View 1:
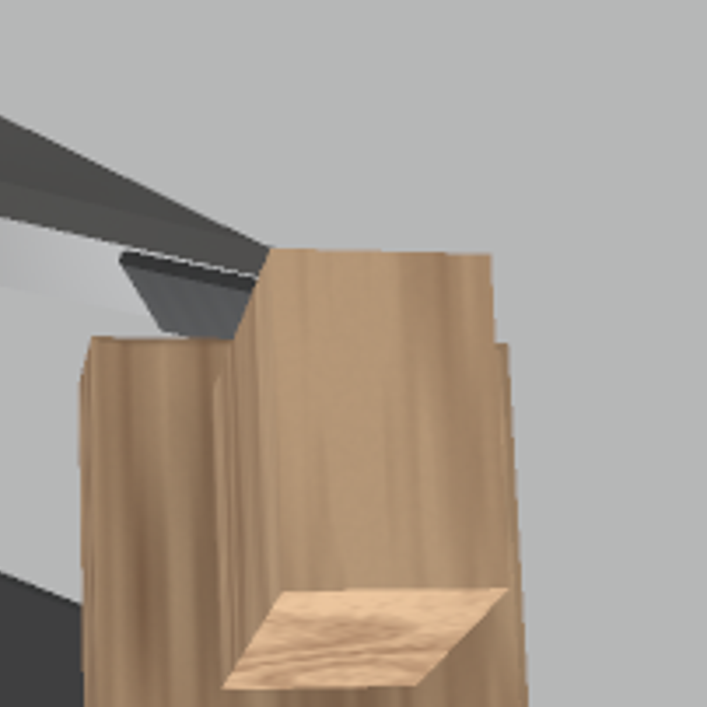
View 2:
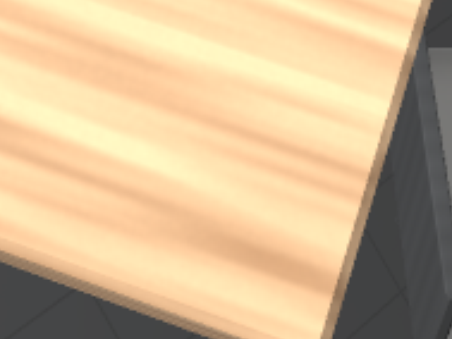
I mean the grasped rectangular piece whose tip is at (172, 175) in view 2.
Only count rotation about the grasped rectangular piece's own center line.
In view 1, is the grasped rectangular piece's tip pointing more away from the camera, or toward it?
toward

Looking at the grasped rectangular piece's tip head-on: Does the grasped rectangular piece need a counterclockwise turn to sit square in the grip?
no
